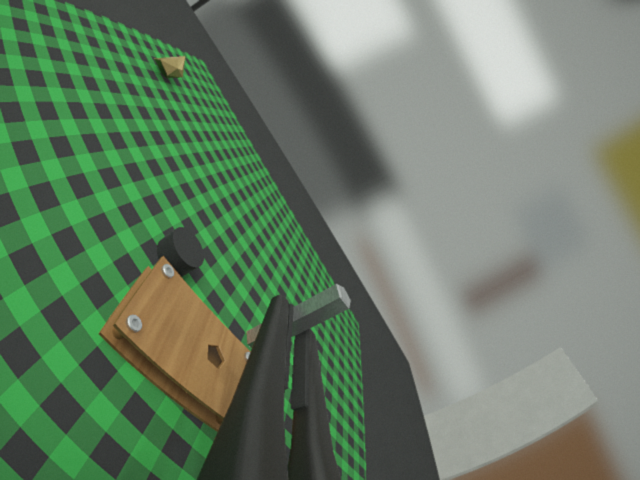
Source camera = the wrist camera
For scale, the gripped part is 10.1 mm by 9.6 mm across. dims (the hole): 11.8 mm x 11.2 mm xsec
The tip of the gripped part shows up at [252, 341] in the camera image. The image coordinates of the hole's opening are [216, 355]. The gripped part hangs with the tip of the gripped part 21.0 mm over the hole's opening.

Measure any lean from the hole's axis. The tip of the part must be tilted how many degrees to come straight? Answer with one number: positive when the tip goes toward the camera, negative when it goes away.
+2°
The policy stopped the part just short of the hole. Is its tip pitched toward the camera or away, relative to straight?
Its tip is pitched away from the camera.
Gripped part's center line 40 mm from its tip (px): [335, 299]
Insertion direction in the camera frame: [-0.87, 0.45, 0.22]
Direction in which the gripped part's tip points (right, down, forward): [-0.83, 0.50, 0.25]
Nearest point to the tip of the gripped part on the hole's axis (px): [252, 341]
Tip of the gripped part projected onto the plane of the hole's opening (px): [216, 356]
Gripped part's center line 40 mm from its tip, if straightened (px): [339, 304]
